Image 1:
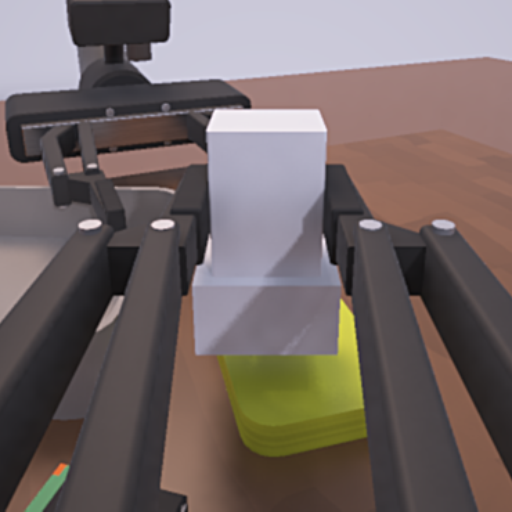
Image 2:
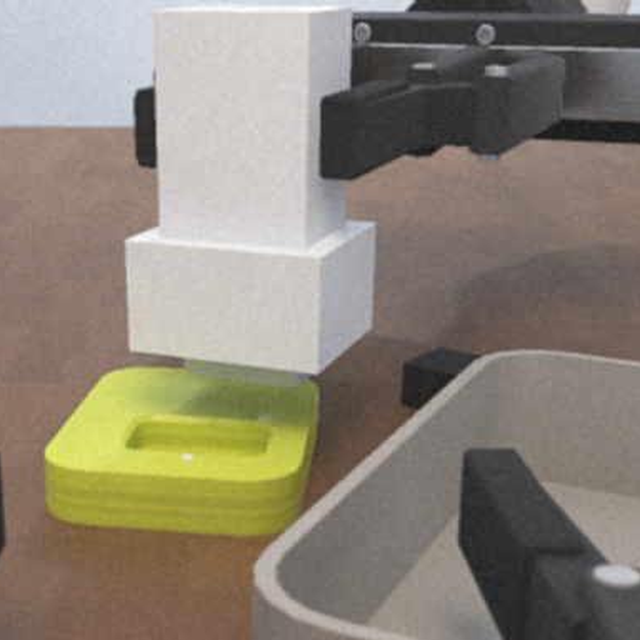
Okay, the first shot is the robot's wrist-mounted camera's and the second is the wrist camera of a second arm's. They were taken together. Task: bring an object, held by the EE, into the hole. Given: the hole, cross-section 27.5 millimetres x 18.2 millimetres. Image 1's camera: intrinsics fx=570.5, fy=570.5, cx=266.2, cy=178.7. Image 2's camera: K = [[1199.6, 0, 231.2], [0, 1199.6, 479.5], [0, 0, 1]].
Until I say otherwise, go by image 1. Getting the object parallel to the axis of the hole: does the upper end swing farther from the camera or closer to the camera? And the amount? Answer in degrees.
Closer, 1°

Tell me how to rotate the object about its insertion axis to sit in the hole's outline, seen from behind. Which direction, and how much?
Counterclockwise, 15 degrees

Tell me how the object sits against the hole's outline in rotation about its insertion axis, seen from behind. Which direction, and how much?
Clockwise, 15 degrees

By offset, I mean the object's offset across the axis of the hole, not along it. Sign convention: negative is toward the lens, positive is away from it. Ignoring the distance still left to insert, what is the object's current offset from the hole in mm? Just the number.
-17.7

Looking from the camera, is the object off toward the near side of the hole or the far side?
Near side

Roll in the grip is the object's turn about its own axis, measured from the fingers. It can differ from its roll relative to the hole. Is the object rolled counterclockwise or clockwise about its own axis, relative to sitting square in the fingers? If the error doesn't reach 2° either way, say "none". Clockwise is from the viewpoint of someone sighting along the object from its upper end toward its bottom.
none

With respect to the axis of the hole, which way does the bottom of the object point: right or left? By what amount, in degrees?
Left, 1°

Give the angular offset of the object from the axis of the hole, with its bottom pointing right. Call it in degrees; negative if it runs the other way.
-1
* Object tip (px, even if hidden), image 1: [266, 338]
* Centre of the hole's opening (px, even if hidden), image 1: [279, 329]
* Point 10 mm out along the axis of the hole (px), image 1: [279, 304]
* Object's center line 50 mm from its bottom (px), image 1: [266, 185]
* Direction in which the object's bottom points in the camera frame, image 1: [0.00, 0.94, 0.33]
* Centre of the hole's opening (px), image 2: [198, 434]
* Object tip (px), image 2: [254, 369]
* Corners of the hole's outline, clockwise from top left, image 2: [140, 415], [273, 423], [263, 455], [120, 446]
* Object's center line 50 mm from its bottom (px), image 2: [254, 115]
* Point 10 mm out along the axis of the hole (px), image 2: [199, 386]
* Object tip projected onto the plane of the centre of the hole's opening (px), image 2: [253, 410]
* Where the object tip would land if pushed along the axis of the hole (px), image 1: [267, 363]
